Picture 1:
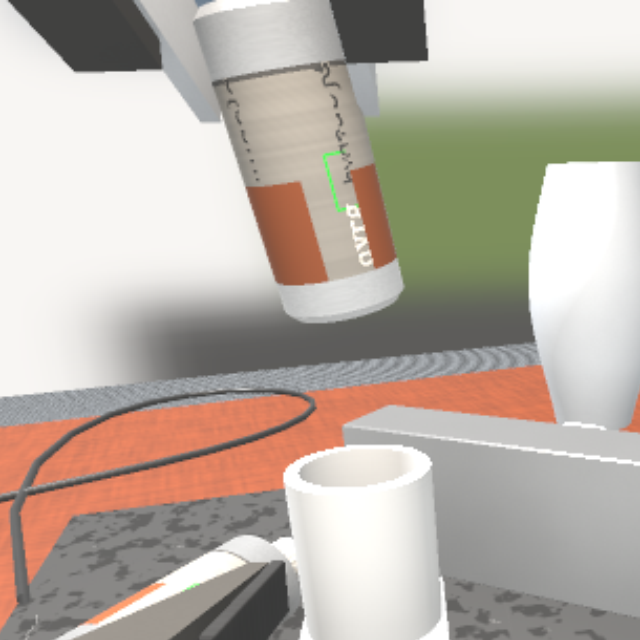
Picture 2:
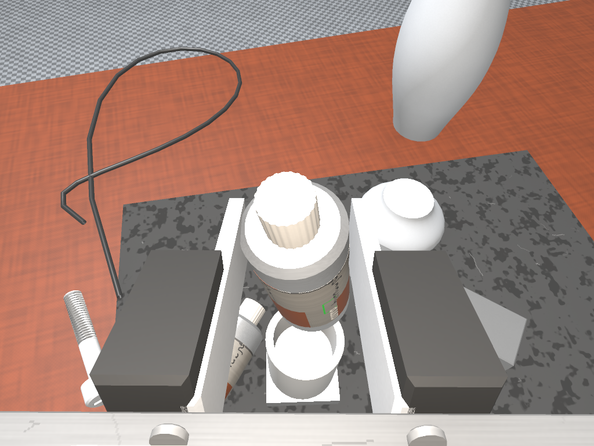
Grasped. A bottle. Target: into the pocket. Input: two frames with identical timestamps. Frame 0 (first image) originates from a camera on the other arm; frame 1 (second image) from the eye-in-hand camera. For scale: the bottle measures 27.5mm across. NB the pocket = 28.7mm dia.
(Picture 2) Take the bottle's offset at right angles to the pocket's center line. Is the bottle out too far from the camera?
Yes

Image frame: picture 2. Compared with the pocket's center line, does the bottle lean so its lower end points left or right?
right

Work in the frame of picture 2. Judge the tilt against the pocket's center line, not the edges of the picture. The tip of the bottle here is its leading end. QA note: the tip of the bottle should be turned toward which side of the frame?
Left

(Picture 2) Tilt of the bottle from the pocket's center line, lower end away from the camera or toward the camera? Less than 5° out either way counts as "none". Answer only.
away

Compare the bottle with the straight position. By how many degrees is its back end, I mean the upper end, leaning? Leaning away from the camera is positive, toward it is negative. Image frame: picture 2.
-8°
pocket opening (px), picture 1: (358,466)
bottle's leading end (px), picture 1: (347,306)
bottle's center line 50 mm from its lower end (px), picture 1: (279,60)
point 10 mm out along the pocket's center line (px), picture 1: (353,427)
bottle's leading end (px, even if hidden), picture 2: (312,295)
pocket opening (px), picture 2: (305,338)
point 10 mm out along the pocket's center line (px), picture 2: (306,330)
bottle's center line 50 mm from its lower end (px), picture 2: (296,240)
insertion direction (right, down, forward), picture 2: [-0.02, 0.57, 0.82]
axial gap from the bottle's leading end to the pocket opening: 38 mm
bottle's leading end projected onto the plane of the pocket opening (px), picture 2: (307,329)
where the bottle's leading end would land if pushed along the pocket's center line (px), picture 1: (364,461)
